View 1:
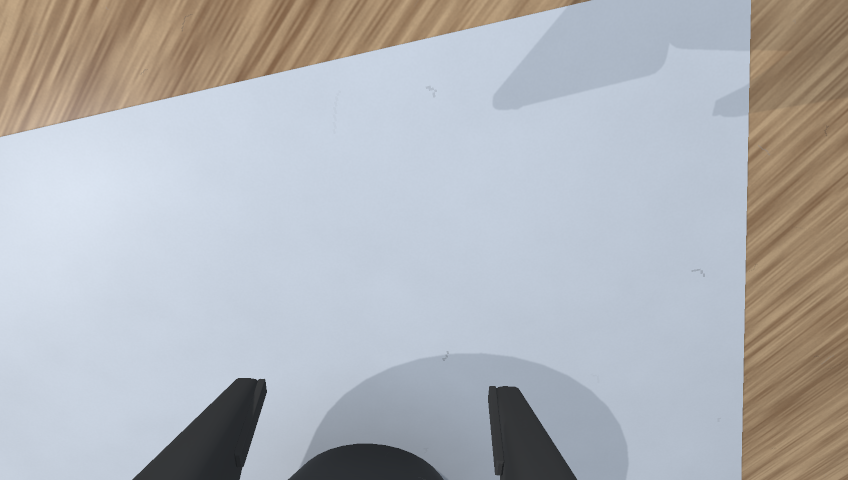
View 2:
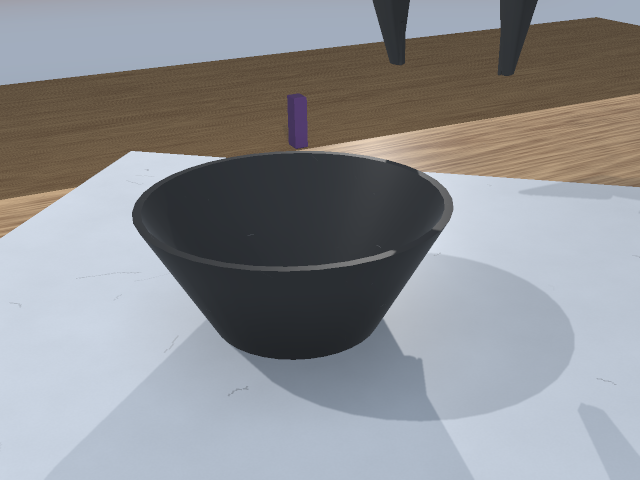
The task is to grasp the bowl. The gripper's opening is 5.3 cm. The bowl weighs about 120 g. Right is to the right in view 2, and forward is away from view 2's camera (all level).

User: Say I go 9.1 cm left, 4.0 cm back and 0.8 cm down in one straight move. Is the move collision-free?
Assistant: Yes.
